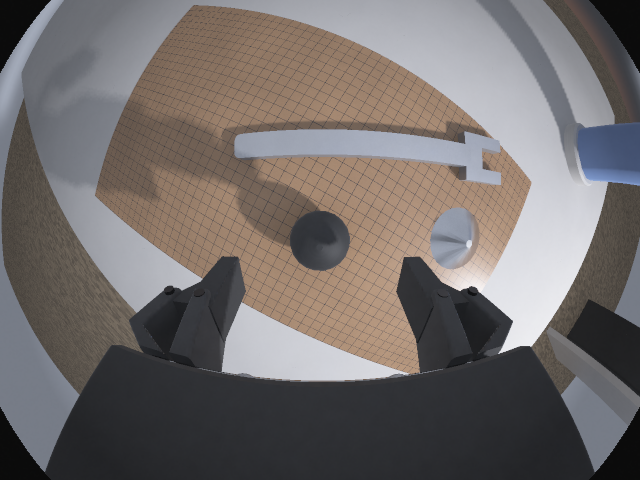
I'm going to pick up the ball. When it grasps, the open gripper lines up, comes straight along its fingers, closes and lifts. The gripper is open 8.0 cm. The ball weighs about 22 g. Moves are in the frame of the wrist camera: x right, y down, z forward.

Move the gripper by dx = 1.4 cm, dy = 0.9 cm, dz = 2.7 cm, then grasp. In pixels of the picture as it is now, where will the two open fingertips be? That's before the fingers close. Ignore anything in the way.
[279, 283] and [405, 281]

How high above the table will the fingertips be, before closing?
4.3 cm

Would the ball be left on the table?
Yes
